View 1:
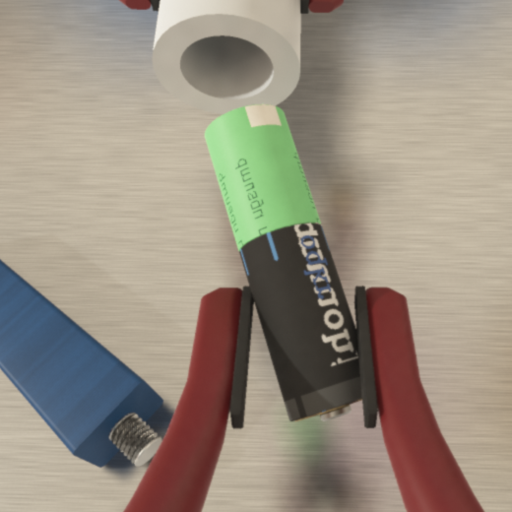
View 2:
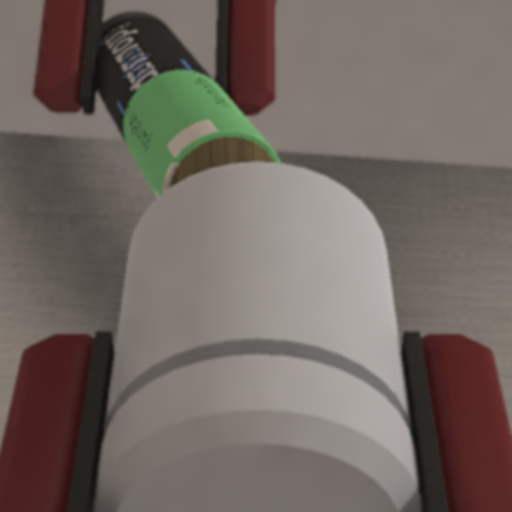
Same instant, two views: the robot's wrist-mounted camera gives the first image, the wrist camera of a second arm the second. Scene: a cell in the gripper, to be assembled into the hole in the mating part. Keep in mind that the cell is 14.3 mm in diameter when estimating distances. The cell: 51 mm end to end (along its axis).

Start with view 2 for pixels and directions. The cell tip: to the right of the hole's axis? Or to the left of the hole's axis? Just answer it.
Left

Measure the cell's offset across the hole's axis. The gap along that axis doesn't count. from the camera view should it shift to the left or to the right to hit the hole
to the right

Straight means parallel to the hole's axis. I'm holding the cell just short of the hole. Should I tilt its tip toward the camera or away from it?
Away from the camera.

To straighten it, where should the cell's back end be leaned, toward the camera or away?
It should be leaned toward the camera.

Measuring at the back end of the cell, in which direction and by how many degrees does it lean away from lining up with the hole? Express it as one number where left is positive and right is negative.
+17°

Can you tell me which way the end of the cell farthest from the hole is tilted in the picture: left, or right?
Left

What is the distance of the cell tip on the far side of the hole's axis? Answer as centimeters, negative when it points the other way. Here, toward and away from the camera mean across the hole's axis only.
0.0
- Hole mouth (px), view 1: [227, 69]
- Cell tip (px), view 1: [244, 124]
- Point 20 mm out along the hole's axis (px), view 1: [220, 160]
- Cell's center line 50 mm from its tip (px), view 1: [334, 408]
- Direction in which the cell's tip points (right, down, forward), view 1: [-0.31, -0.92, 0.24]
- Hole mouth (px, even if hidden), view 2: [257, 266]
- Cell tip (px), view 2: [224, 190]
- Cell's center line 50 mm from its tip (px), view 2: [131, 57]
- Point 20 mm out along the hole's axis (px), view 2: [257, 154]
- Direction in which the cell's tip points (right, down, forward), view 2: [0.30, 0.42, -0.85]
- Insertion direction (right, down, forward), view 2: [0.00, 0.62, -0.78]
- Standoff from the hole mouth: 1.3 cm
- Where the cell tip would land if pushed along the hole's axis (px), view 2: [222, 263]
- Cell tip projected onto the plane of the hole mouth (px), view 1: [247, 68]
